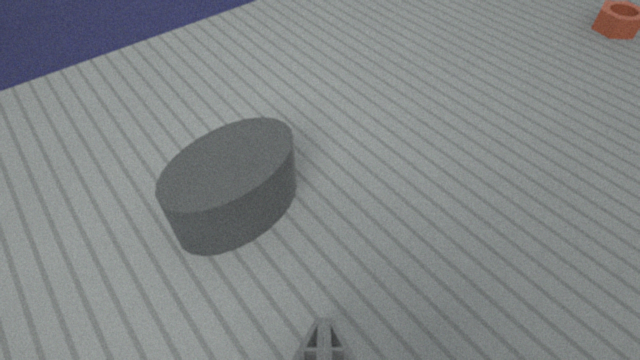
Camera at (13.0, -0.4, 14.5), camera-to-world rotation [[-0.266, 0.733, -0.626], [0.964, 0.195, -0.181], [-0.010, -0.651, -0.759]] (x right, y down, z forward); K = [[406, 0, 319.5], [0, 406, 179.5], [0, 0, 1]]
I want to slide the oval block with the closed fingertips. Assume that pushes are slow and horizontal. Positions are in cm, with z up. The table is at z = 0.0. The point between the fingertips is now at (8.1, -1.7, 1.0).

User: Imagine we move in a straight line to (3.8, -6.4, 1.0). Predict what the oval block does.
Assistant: It slides along with almost no turn.

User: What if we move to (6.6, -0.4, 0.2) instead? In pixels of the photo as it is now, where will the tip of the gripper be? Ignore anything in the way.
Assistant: (369, 307)
